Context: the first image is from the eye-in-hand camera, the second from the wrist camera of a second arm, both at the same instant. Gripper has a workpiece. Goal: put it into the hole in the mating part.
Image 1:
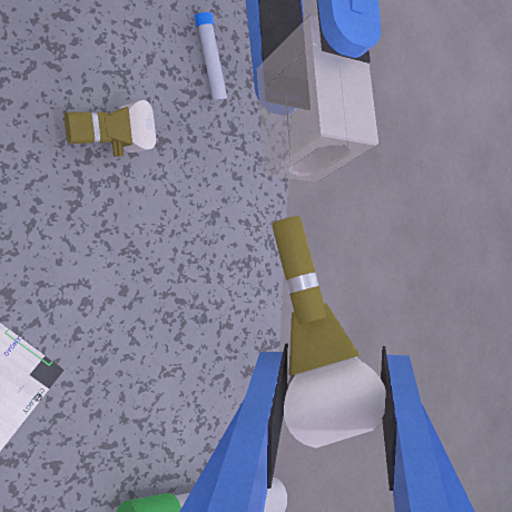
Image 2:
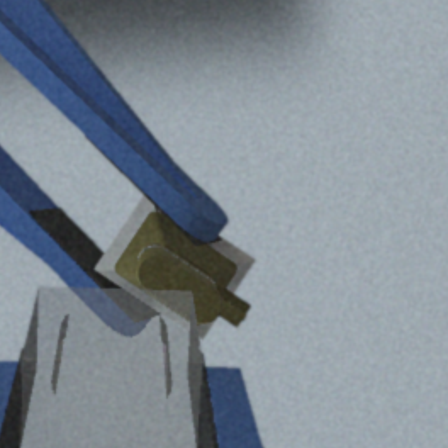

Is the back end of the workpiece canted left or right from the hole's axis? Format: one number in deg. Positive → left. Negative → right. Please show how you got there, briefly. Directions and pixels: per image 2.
Tip at [179, 289]
30 mm back along its center line: [176, 269]
If it were straight, that would be at [172, 237]
The difference has a component of 2.1 px right
At about 4.83 px/mm, that's 2.1 / 4.83 = 0.4 mm
Its back end leans asin(0.4 / 30) = 1° that way, so its tip points left
So: -1

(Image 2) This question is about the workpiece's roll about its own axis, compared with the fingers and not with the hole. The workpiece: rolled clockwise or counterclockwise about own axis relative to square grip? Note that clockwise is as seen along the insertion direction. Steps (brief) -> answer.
Across its tip, its midline runs from [141, 264] to [217, 314]
Square in the fingers, that would run from [143, 261] to [215, 316]
So it's rolled about 3° clockwise
So: Clockwise

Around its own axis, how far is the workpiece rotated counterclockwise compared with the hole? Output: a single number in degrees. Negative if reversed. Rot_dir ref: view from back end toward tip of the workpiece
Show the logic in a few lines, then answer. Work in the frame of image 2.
Across its tip, its midline runs from [141, 264] to [217, 314]
Matched to the hole, that would run from [134, 287] to [224, 291]
So it's rolled about 31° counterclockwise
So: 31

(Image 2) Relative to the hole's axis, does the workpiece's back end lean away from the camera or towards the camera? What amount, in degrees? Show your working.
Tip at [179, 289]
30 mm back along its center line: [176, 269]
If it were straight, that would be at [172, 237]
The difference has a component of 31.6 px away from the camera
At about 4.6 px/mm, that's 31.6 / 4.6 = 6.9 mm
Its back end leans asin(6.9 / 30) = 13° that way, so its tip points towards the camera
So: 13° away

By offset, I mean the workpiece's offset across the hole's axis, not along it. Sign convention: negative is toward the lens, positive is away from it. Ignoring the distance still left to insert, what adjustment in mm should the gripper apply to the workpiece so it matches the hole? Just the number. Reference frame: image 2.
2.2

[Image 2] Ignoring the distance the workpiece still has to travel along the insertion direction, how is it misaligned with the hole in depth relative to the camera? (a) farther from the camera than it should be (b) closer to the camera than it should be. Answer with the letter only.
b

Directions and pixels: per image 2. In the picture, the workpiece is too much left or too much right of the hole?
Too much right

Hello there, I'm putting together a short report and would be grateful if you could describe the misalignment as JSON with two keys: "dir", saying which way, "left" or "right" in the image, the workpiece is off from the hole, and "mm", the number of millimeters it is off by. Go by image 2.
{"dir": "right", "mm": 11.6}

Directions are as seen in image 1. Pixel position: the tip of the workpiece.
[286, 223]

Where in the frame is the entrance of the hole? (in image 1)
[319, 161]

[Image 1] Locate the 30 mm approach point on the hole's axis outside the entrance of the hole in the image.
[331, 292]

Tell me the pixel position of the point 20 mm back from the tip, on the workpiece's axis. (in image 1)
[308, 307]

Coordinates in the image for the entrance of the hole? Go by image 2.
[113, 329]

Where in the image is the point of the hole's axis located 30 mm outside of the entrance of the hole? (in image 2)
[116, 268]

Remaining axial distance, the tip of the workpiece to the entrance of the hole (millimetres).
11.5 mm

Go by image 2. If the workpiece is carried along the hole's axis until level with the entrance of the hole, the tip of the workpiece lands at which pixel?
[182, 314]

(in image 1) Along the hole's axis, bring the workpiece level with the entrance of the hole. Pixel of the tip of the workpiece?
[282, 176]
